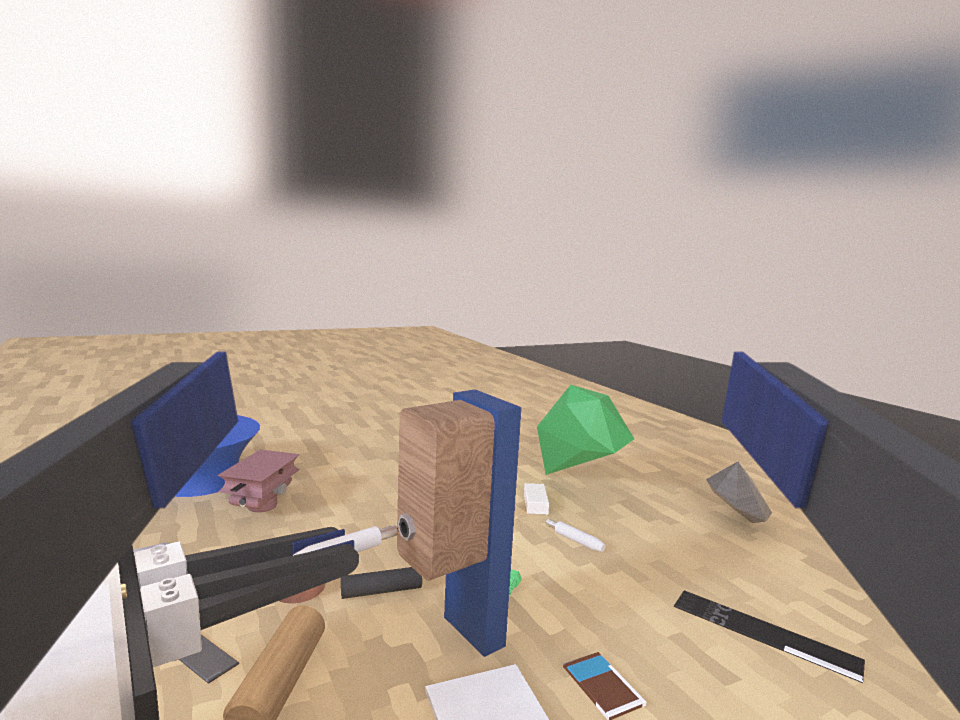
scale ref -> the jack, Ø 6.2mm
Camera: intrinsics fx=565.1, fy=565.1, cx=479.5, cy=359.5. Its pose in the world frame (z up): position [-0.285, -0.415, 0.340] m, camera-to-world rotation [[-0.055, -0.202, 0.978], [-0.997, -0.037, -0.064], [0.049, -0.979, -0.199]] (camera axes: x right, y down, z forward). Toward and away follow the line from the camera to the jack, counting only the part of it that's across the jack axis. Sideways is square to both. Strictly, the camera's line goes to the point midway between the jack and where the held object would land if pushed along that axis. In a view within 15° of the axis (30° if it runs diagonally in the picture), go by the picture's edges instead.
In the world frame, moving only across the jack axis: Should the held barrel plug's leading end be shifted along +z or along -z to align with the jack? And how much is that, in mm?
0.2 mm -z
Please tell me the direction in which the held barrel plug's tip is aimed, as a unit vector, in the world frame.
[0.60, -0.80, -0.02]
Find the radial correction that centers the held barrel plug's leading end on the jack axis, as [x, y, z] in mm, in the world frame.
[0.0, 0.0, -0.2]
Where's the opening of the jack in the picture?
[404, 527]
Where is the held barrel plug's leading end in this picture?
[396, 529]
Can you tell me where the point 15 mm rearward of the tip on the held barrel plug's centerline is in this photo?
[369, 538]
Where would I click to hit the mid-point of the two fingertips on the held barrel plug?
[349, 546]
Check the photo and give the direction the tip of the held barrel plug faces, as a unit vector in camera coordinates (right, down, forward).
[0.76, -0.08, 0.64]
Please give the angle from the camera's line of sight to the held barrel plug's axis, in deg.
61.5
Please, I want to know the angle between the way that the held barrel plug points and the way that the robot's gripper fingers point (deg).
5.5
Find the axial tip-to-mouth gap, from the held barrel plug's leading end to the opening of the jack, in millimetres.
4.4
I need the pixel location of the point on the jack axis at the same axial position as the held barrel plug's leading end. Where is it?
[396, 530]
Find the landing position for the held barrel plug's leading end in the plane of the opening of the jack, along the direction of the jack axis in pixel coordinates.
[404, 527]
